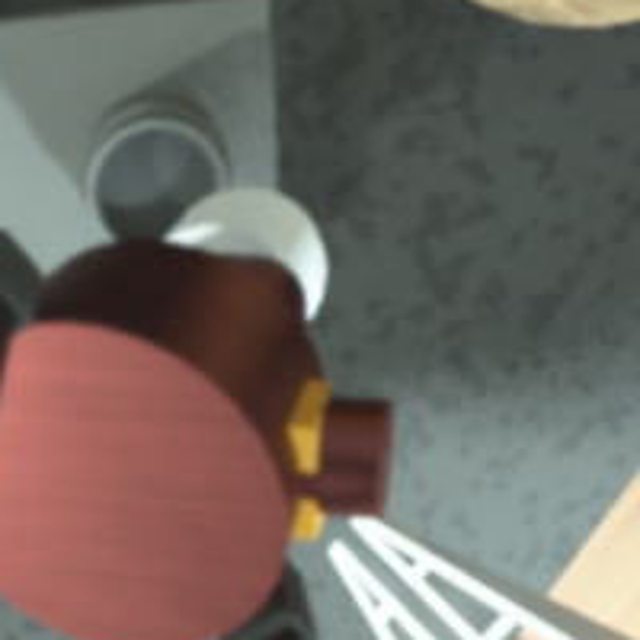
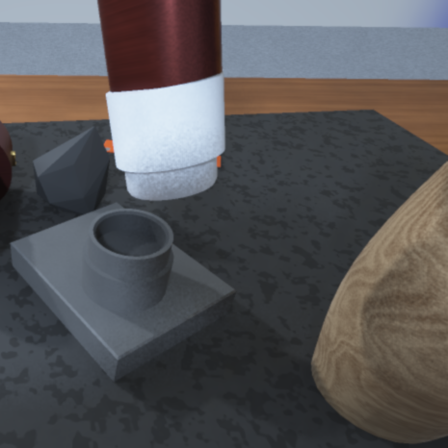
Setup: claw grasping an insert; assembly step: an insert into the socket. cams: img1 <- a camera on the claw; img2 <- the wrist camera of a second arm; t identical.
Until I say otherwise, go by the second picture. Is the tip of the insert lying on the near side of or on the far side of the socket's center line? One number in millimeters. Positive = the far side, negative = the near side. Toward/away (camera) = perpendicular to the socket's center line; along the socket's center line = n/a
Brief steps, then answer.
The second picture: tip at (171, 185), socket at (130, 232)
The first picture: tip at (256, 250), socket at (157, 193)
Let g be the gap along the axis, d the offset away from the second picture's camera, and s the offset to the right in the second picture
s ≈ 10.5 mm
In the second picture it looks 15.5 mm out along the axis: 0.81 g + 0.59 d - 0.02 s = 15.5
In the first picture it looks 12.9 mm out along the axis: 0.25 g - 0.71 d - 0.66 s = 12.9
Solving: g = 31.6 mm, d = -16.8 mm
Final answer: -16.8
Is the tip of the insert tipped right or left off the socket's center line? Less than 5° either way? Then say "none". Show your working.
Tip at (171, 185)
30 mm back along its center line: (162, 77)
If it were straight, that would be at (194, 80)
The difference has a component of 31.9 px left
At about 3.91 px/mm, that's 31.9 / 3.91 = 8.2 mm
Its rear end leans asin(8.2 / 30) = 16° that way, so its tip points right
Final answer: Right
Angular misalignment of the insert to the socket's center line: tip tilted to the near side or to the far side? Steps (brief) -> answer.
If it were straight, the insert would be seen about 61° from end-on
It's seen about 72° from end-on
Its rear end leans 72 - 61 = 11° to the far side, so its tip points to the near side
Final answer: Near side
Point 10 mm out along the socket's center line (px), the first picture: (158, 205)
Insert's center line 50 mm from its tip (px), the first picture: (186, 360)
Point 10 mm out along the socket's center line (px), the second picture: (134, 210)
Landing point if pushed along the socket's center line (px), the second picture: (154, 264)
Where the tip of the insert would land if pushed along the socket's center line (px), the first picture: (241, 208)
